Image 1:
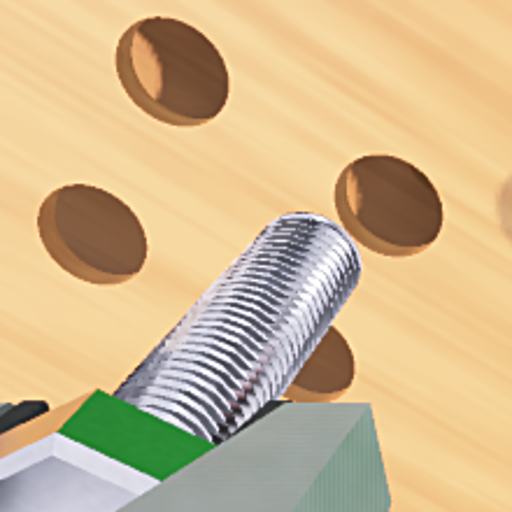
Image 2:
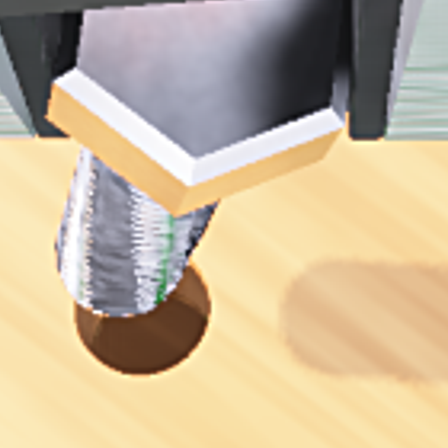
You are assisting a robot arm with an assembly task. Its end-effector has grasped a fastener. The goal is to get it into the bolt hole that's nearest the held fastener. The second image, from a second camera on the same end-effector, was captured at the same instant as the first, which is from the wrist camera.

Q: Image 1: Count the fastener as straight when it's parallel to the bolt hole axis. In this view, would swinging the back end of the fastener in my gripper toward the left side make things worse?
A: No
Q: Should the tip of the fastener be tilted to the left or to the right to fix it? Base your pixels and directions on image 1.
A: The tip should be tilted to the right.
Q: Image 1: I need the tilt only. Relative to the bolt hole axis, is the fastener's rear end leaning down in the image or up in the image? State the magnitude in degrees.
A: 0 deg
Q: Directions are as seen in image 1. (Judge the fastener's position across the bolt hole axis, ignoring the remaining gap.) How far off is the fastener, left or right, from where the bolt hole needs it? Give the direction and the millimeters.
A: 1 mm left
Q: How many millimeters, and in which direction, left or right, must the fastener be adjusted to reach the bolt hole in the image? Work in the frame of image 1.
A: 1 mm, right
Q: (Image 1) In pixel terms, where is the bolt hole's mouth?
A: x=388, y=206
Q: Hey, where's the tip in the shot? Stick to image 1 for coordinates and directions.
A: x=310, y=258
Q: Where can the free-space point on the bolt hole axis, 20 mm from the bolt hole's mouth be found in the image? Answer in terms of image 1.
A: x=308, y=271
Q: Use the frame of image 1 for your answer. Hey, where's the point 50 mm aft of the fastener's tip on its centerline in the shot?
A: x=121, y=495
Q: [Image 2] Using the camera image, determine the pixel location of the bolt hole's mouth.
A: x=141, y=307
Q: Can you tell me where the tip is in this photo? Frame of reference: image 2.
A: x=118, y=255
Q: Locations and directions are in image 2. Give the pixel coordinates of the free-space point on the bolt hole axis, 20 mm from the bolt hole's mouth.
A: x=126, y=253
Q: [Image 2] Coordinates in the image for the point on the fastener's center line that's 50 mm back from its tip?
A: x=193, y=67
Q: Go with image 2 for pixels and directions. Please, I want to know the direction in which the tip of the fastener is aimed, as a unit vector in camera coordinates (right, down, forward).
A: [-0.15, 0.33, 0.93]
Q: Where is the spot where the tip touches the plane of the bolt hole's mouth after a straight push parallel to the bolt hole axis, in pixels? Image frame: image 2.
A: x=132, y=302
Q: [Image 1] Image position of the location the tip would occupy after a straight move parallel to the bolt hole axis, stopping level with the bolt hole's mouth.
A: x=380, y=202
